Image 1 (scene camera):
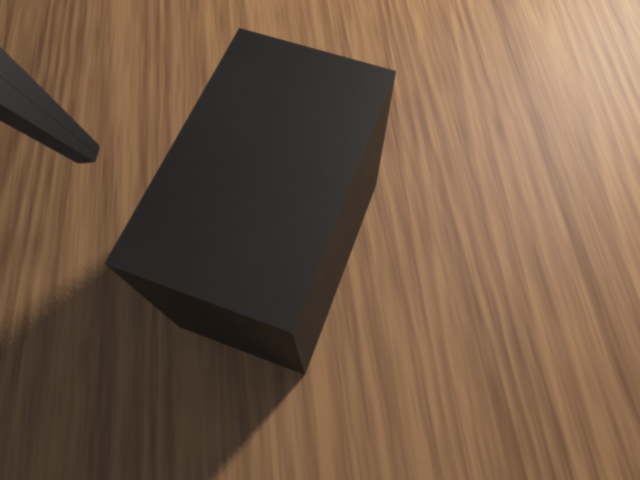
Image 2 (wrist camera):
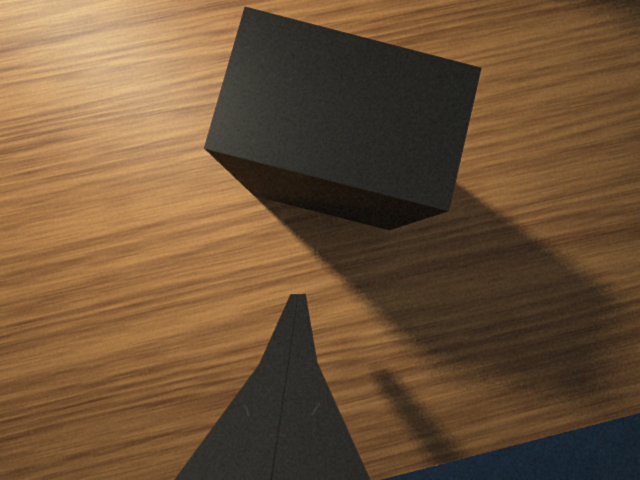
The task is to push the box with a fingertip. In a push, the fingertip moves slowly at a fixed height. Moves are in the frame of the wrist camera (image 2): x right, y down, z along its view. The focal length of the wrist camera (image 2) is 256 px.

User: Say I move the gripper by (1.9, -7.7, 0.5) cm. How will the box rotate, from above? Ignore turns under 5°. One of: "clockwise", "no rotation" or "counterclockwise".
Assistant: no rotation

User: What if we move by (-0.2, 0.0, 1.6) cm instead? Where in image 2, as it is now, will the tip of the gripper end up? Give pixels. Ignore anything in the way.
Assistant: (296, 294)

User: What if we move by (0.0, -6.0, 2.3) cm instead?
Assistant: (301, 202)
